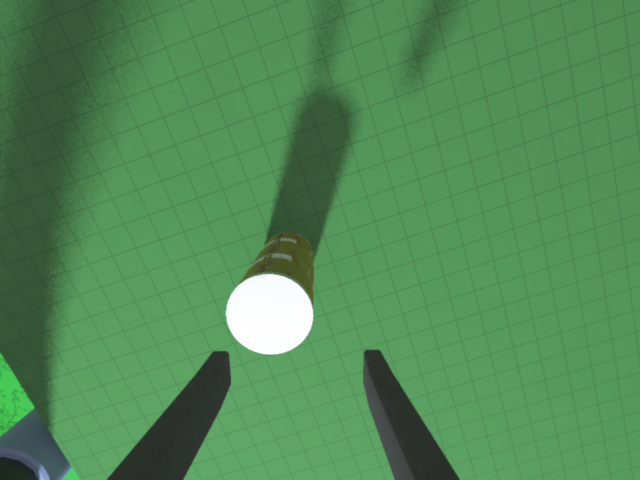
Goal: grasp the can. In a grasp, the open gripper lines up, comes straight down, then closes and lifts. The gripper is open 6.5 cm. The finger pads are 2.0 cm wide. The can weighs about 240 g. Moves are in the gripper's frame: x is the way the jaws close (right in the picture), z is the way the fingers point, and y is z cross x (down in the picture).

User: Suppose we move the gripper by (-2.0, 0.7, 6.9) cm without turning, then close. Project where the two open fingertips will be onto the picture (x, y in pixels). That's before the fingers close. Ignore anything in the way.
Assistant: (228, 318) and (320, 317)

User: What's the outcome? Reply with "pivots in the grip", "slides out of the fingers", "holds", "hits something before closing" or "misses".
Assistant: holds
